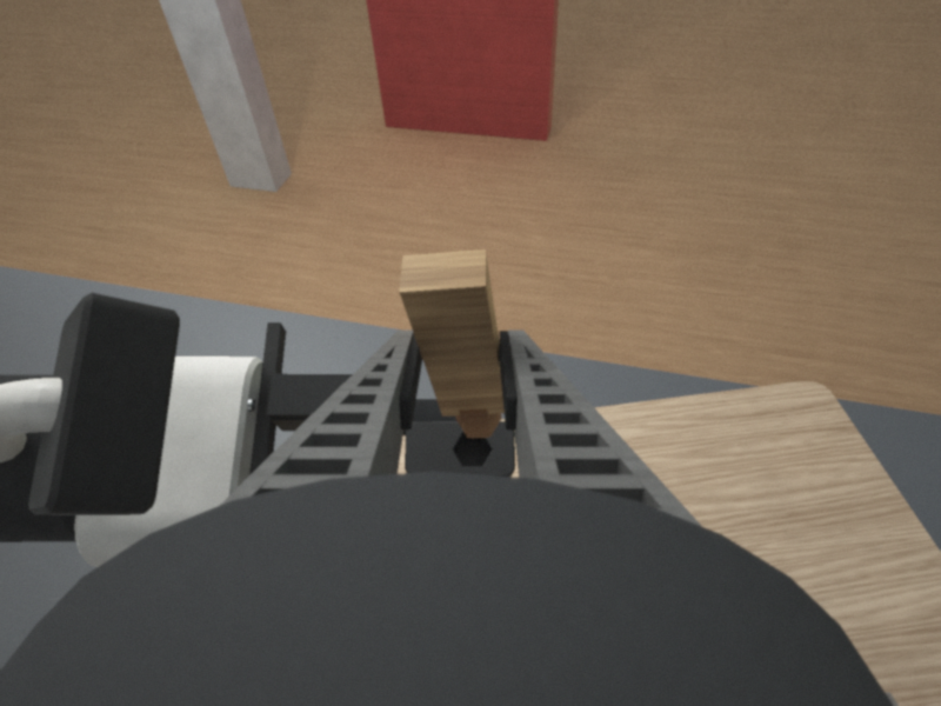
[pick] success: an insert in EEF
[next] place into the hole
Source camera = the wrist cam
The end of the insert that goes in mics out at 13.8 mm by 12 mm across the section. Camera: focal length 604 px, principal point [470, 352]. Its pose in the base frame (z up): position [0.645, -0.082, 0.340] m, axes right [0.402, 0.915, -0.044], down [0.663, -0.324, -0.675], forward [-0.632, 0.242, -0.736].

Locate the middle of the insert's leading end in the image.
[480, 425]
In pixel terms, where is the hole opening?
[472, 449]
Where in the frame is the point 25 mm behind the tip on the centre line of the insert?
[470, 383]
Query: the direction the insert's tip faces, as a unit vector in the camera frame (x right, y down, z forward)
[0.13, 0.56, 0.82]
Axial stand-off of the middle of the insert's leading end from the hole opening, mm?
Can't tell exactly when looking along the axis: roughly 36 to 60 mm. A side view would settle it.
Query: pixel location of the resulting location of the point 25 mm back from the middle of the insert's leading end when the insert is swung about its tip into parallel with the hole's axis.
[483, 403]
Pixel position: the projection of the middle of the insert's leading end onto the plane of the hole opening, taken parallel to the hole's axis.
[478, 449]
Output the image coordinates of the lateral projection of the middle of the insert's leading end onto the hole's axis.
[474, 424]
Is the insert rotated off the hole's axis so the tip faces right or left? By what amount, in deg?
8° right
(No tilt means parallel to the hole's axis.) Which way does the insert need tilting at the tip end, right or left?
Left
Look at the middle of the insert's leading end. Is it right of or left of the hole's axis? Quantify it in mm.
2.0 mm right
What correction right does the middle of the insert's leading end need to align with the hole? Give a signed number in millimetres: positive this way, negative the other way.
-2.0
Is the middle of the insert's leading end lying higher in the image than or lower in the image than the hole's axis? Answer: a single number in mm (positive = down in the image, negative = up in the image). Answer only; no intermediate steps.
0.2
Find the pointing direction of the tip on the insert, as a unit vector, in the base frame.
[-0.10, 0.13, -0.99]
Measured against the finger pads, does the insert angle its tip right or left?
Right
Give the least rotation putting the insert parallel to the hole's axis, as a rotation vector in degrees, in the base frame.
[-1, 16, 2]
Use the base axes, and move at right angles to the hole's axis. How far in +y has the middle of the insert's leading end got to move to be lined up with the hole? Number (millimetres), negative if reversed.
-1.7
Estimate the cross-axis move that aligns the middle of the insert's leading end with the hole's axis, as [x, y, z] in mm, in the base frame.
[-0.9, -1.7, 0.2]
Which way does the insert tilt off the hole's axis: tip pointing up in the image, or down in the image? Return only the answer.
Down
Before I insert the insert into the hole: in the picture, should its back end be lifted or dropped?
Dropped
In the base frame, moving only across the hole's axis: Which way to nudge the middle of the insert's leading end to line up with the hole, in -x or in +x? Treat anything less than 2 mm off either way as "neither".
neither
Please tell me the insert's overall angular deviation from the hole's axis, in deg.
16
